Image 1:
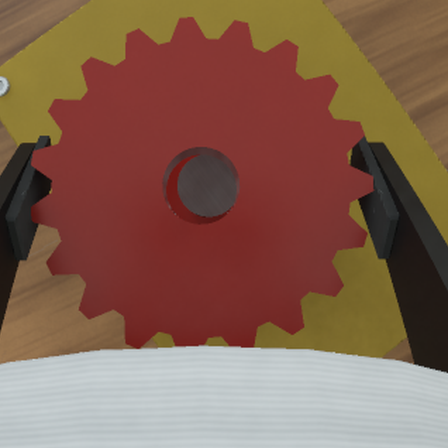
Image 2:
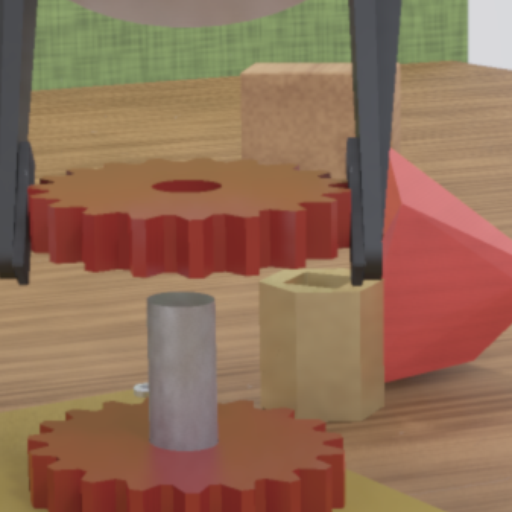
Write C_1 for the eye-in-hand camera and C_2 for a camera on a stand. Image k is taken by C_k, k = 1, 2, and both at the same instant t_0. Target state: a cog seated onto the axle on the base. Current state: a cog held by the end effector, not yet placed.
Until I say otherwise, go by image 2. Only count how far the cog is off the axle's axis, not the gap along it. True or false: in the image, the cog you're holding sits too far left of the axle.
False
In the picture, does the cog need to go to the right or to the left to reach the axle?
It needs to go to the left.
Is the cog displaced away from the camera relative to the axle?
Yes
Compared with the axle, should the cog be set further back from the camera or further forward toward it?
Further forward
